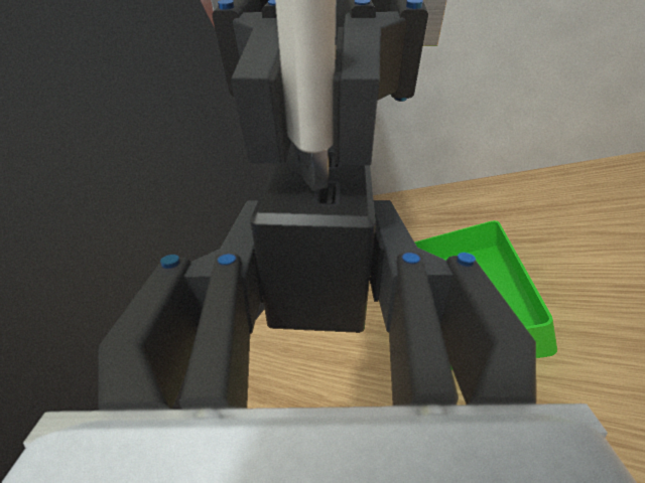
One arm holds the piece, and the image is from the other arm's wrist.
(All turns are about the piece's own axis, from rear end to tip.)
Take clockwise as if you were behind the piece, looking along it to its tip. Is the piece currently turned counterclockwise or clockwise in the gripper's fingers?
Counterclockwise
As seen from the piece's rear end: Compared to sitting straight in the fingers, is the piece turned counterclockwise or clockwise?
Counterclockwise
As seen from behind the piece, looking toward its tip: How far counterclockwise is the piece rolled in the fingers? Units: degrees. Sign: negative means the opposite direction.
31
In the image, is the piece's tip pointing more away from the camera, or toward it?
Away
